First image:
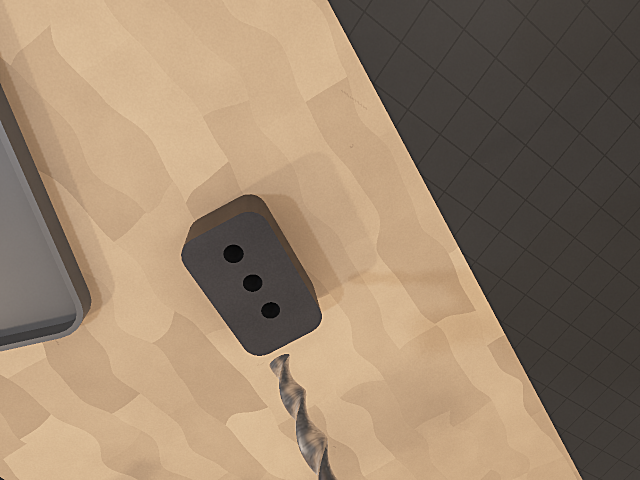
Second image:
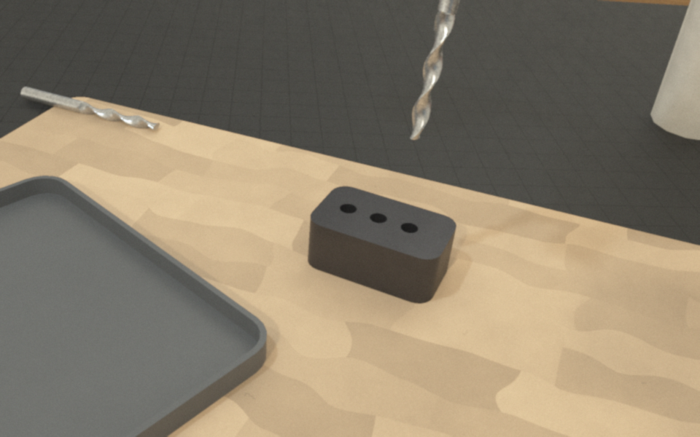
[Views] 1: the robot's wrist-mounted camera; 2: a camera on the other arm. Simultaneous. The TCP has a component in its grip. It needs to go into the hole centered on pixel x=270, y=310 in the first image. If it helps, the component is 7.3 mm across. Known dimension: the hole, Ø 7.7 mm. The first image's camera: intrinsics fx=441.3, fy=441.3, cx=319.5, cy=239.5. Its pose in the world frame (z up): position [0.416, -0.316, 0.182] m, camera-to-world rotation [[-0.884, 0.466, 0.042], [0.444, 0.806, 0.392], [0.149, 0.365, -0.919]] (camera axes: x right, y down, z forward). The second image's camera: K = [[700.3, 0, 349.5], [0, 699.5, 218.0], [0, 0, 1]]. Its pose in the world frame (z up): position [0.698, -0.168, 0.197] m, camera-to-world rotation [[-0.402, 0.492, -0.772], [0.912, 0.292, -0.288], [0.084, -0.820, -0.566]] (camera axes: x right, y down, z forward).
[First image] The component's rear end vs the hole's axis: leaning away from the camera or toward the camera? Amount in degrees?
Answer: toward, 1°
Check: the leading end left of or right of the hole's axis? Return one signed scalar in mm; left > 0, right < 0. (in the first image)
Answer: -1
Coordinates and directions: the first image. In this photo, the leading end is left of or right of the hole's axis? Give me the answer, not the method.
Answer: right
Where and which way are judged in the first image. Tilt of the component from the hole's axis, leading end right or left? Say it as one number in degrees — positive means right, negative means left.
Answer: -10
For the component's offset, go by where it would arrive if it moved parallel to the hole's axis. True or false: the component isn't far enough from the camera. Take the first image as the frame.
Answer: True
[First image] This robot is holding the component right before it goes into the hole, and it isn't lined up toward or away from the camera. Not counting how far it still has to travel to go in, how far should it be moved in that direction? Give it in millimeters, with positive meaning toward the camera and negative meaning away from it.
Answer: -6 mm
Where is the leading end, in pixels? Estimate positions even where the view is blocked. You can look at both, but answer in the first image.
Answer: (279, 360)
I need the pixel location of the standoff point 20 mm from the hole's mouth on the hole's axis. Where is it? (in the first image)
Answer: (273, 338)
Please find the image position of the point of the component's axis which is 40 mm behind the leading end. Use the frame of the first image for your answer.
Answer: (318, 456)
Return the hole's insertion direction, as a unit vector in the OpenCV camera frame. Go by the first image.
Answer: [-0.15, -0.36, 0.92]
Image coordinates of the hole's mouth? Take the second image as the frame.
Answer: (409, 227)
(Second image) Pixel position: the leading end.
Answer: (414, 137)
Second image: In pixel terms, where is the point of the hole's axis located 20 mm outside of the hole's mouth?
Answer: (415, 189)
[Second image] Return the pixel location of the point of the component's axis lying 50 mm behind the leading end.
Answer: (446, 13)
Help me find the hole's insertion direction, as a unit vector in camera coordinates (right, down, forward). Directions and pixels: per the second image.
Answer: [-0.08, 0.82, 0.57]
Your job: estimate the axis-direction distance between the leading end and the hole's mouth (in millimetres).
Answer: 41 mm
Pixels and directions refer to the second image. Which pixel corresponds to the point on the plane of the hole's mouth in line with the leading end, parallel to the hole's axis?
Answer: (402, 220)
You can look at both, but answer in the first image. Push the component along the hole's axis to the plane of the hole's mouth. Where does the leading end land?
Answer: (273, 297)
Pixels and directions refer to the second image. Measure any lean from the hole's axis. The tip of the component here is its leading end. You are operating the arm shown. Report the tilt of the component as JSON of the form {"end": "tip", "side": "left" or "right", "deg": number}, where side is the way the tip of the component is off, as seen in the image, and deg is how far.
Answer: {"end": "tip", "side": "left", "deg": 5}
